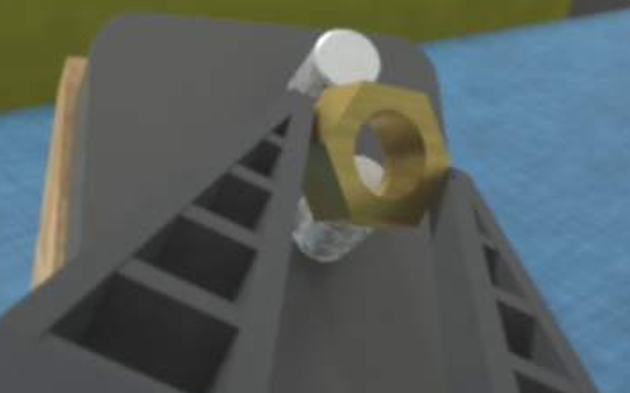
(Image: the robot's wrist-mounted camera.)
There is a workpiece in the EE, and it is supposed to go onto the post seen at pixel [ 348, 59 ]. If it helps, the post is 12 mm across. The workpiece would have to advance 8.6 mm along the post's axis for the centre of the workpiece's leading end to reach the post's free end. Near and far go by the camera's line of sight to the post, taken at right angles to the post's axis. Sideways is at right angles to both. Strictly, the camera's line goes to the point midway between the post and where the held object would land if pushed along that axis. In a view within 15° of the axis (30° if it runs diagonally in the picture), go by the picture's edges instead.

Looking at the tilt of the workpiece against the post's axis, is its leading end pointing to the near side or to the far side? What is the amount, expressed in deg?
far side, 4 degrees

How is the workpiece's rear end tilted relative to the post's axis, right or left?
right

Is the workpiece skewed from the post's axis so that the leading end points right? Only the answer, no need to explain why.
no

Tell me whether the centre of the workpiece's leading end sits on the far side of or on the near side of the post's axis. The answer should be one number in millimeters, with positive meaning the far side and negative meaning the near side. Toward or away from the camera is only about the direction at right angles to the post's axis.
-19.2

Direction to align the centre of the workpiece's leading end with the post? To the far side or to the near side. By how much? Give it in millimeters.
far side, 19.2 mm
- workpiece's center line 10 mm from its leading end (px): (390, 153)
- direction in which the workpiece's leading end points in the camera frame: [-0.60, 0.21, 0.77]
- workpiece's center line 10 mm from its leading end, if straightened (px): (374, 132)
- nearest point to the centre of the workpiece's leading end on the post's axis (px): (366, 35)
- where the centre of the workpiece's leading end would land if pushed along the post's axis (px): (331, 179)
